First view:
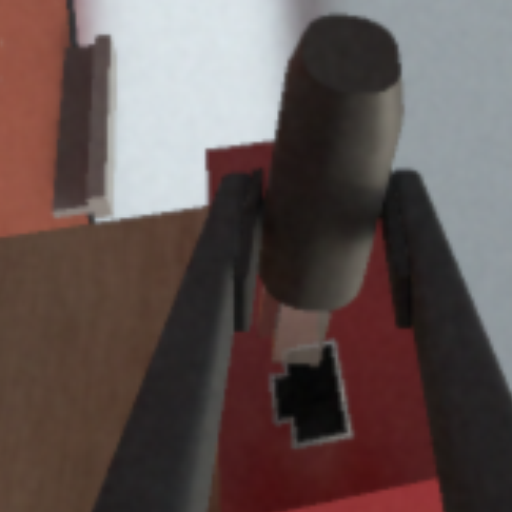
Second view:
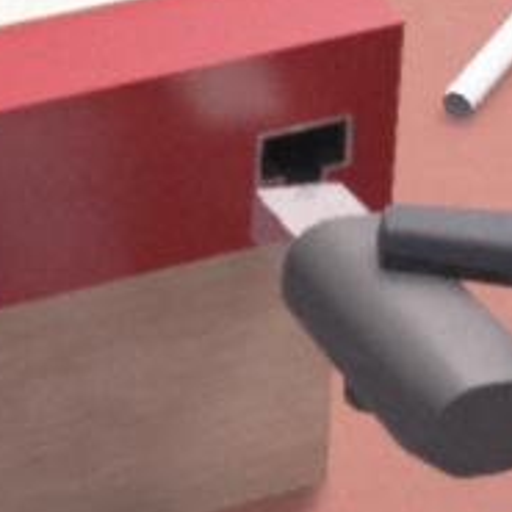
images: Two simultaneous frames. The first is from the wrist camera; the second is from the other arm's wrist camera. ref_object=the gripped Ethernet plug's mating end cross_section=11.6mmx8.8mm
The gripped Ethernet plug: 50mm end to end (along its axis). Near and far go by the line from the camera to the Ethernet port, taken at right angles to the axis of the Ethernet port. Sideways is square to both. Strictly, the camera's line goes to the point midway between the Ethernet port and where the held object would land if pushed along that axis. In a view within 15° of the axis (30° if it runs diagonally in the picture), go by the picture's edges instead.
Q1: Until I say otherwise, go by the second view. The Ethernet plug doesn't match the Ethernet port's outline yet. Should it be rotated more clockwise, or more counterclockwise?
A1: It should be rotated more counterclockwise.
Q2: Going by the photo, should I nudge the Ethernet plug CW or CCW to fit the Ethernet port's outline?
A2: Nudge it 9° CCW.
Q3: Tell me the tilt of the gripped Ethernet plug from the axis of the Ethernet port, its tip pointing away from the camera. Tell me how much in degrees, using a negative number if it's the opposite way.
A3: 8
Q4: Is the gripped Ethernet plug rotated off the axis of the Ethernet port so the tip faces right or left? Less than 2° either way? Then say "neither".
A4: Left
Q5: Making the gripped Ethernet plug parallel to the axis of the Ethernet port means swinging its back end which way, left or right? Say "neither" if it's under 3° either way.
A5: Left
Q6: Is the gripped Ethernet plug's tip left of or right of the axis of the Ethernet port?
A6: Left
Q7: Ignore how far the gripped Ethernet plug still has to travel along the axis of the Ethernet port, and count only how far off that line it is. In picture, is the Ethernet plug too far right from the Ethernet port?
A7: No
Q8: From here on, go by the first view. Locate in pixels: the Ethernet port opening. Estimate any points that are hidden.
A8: [315, 391]
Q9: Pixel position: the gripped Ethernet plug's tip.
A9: [295, 322]
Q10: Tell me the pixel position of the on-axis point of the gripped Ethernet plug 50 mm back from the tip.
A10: [351, 54]
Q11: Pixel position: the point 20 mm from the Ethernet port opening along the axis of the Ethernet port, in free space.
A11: [313, 304]
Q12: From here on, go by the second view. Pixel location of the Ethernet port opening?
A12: [303, 150]
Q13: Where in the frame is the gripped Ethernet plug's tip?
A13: [294, 209]
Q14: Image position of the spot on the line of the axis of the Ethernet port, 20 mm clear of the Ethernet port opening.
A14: [371, 241]
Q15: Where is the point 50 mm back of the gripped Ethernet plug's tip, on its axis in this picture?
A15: [490, 427]
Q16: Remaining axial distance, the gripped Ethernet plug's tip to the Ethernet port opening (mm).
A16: 9 mm
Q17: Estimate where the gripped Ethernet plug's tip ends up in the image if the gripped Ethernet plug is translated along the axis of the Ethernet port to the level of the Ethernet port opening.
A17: [267, 171]
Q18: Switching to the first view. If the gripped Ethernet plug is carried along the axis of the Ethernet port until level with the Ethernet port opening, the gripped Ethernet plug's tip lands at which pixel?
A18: [296, 357]
